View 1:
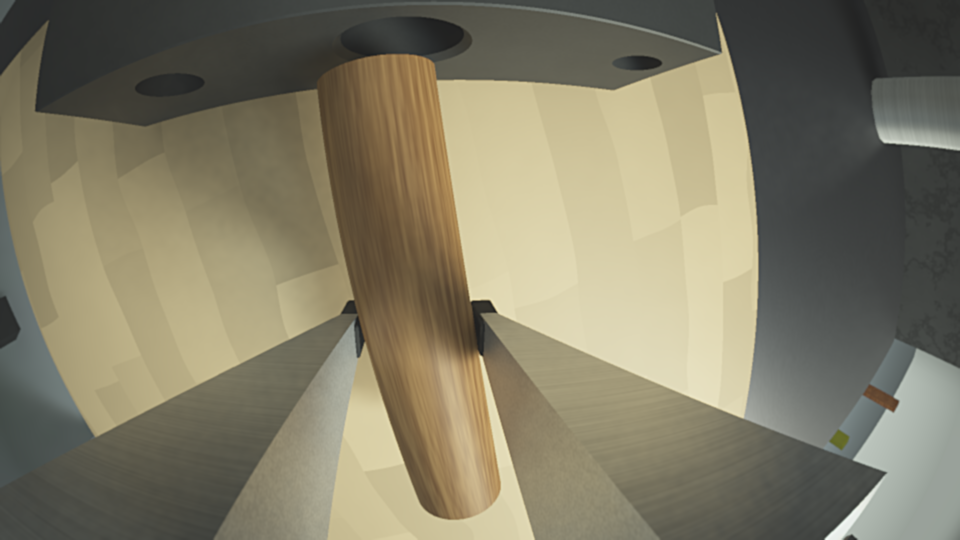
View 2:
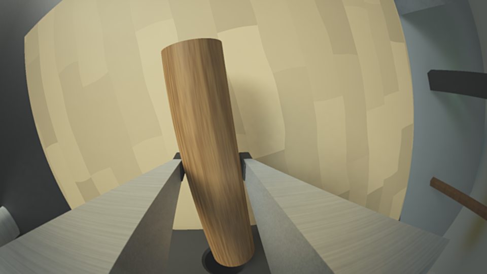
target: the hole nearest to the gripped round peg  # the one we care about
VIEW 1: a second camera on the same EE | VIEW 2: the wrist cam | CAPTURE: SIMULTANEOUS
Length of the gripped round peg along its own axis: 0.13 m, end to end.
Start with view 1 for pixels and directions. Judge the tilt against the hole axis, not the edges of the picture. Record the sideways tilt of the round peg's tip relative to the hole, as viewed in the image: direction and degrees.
Left, 6°
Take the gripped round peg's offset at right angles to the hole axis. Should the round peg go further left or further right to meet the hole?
right
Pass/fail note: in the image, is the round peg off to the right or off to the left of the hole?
Off to the left
